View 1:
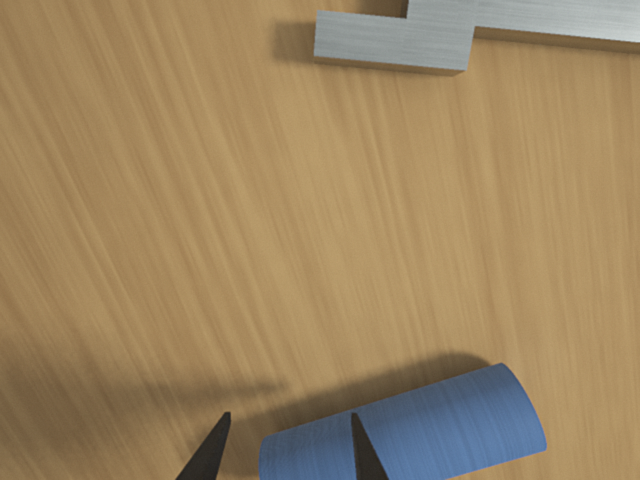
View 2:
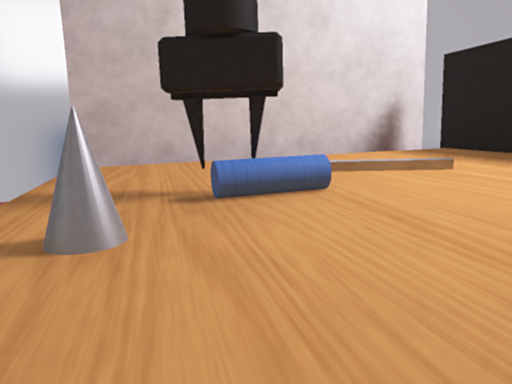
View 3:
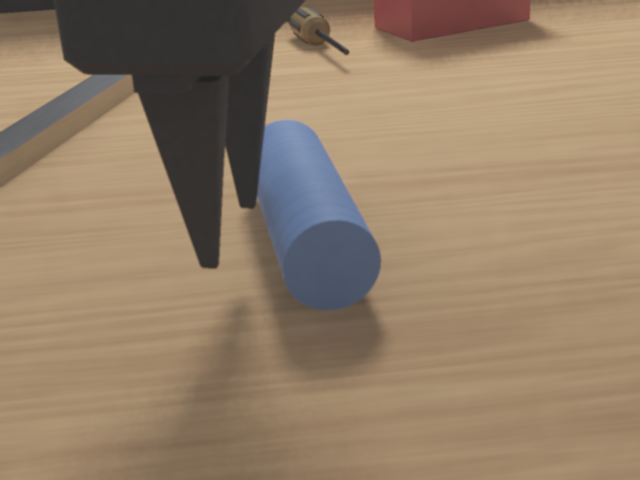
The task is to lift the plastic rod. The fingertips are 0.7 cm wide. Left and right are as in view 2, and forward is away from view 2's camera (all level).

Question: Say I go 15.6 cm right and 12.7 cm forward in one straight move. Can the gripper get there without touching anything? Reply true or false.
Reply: true
